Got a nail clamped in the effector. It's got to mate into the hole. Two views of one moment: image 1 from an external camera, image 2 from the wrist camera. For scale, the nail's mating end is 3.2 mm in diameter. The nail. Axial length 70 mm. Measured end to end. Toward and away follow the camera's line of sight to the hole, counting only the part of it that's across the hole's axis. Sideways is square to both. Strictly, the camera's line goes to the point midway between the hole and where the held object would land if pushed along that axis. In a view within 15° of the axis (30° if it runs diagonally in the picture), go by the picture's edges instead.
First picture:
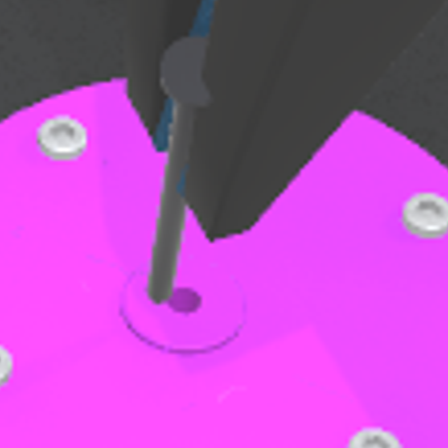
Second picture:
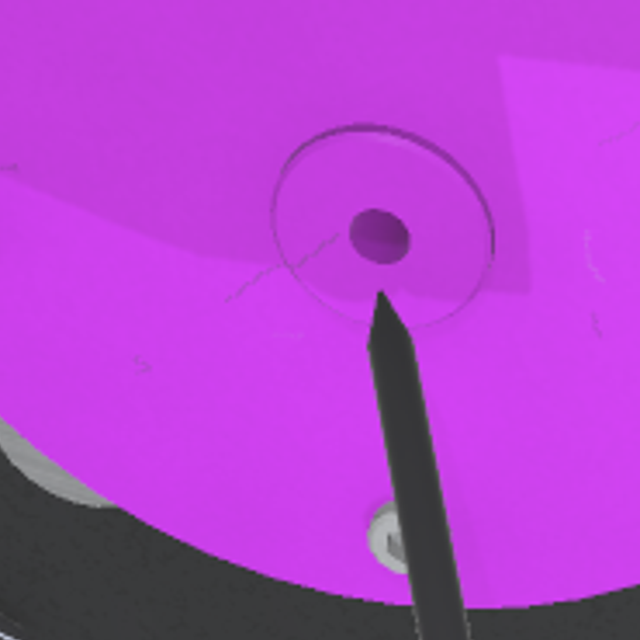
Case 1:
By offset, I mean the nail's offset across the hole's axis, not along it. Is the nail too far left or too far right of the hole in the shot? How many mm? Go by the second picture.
Right, 1 mm
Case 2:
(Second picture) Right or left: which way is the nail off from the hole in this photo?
It's off to the right.
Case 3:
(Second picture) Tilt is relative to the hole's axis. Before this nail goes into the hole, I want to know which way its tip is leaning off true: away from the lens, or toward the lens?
Toward the lens
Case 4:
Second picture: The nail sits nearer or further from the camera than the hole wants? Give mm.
Further, 4 mm.
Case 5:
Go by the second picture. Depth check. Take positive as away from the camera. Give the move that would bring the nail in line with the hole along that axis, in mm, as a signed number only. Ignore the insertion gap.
-4
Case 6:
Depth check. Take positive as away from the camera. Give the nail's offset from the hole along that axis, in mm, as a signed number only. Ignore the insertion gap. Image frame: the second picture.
+4
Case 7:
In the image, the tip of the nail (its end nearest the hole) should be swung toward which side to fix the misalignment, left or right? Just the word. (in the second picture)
right
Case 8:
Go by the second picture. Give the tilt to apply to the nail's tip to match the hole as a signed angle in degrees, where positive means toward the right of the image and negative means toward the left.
+23°
